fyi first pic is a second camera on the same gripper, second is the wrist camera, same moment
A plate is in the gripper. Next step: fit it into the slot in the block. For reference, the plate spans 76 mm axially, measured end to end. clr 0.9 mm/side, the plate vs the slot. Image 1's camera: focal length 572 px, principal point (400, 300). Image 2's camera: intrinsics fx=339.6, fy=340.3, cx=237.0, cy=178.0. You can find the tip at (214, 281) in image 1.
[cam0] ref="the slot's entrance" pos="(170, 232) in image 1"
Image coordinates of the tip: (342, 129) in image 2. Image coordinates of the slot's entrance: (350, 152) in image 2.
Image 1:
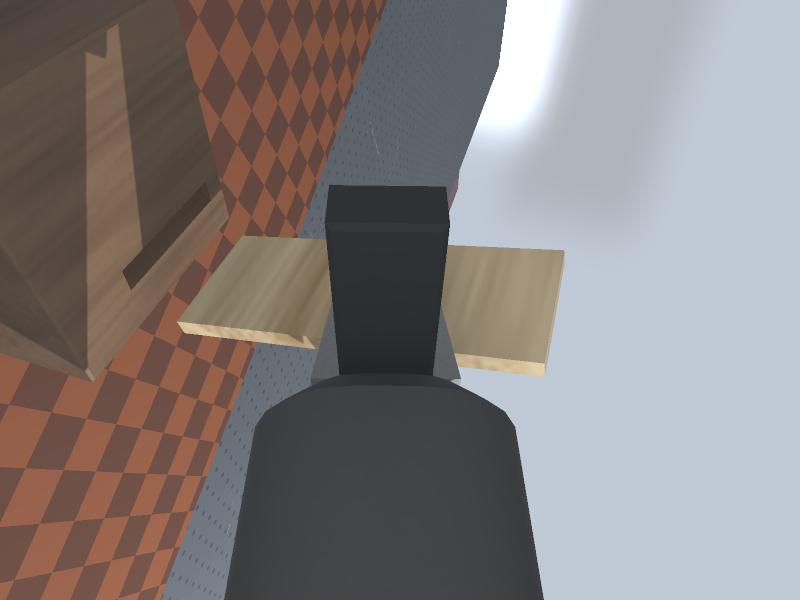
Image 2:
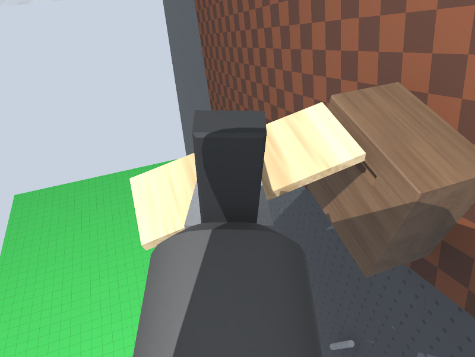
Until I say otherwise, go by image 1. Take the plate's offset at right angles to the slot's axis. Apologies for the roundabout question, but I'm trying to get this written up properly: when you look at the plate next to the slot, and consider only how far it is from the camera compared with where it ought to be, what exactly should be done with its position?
Move it closer to the camera
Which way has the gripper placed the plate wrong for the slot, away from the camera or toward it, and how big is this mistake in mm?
Away from the camera, 10.3 mm.
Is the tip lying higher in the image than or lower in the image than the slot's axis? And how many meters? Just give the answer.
lower, 0.0080 m
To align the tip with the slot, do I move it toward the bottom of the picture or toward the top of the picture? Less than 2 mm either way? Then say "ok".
up
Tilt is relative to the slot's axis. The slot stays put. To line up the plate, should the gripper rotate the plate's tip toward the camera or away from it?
Rotate the tip 10° toward the camera.
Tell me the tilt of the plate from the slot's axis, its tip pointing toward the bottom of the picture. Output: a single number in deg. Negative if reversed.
9
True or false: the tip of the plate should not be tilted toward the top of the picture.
False
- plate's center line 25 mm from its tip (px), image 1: (310, 288)
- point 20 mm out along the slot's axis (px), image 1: (254, 253)
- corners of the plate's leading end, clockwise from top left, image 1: (241, 235), (247, 247), (183, 332), (176, 321)
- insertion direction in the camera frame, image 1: [-0.95, -0.24, 0.19]
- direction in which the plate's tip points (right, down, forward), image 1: [-0.93, -0.08, 0.35]
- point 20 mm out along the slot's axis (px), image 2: (303, 164)
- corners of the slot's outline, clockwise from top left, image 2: (332, 123), (376, 176), (372, 186), (329, 133)
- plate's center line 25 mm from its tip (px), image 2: (276, 155)
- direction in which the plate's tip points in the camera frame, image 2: [0.93, -0.37, 0.06]
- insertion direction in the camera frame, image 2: [0.94, -0.23, 0.24]
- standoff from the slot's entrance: 0.0071 m
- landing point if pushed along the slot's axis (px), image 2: (360, 125)
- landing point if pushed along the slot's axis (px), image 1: (187, 273)
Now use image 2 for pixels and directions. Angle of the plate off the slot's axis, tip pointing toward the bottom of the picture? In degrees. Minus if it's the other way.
-9
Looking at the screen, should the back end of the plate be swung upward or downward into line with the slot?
upward
